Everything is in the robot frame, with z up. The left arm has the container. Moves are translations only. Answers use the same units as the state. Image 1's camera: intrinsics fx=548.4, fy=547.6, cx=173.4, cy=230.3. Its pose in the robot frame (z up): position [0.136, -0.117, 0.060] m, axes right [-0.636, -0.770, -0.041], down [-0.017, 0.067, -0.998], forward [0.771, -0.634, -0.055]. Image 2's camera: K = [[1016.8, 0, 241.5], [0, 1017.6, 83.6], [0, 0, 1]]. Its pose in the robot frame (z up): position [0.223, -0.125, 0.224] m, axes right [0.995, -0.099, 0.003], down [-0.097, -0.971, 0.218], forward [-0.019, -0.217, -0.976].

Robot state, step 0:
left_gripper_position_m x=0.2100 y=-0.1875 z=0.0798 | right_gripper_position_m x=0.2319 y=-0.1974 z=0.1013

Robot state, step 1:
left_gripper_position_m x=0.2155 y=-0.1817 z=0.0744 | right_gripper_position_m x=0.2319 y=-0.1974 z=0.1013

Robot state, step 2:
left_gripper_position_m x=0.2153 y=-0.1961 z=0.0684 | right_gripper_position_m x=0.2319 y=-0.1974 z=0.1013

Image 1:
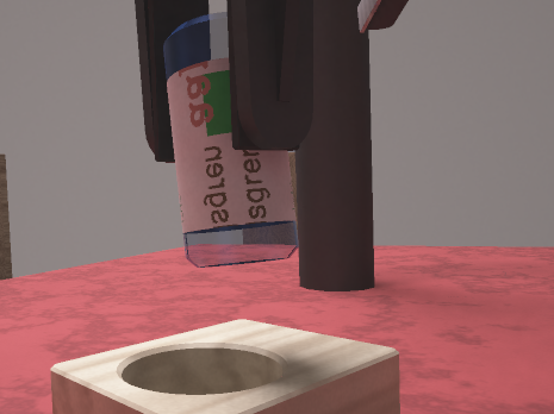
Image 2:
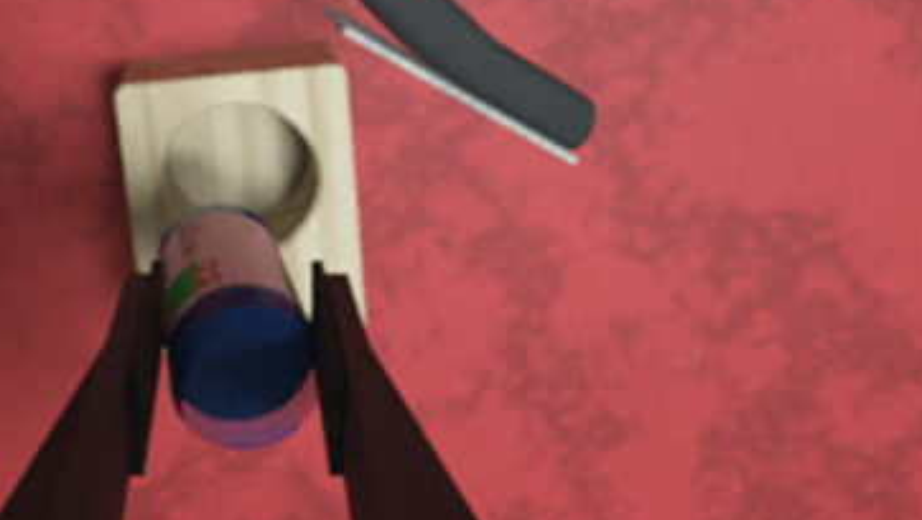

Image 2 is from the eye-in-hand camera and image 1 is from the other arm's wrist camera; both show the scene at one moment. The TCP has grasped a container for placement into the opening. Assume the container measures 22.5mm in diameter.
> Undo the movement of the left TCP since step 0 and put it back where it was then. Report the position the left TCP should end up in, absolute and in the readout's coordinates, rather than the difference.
x=0.2100 y=-0.1875 z=0.0798
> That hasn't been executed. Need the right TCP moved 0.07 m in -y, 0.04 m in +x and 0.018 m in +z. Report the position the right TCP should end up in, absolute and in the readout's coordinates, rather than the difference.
x=0.2719 y=-0.2674 z=0.1193
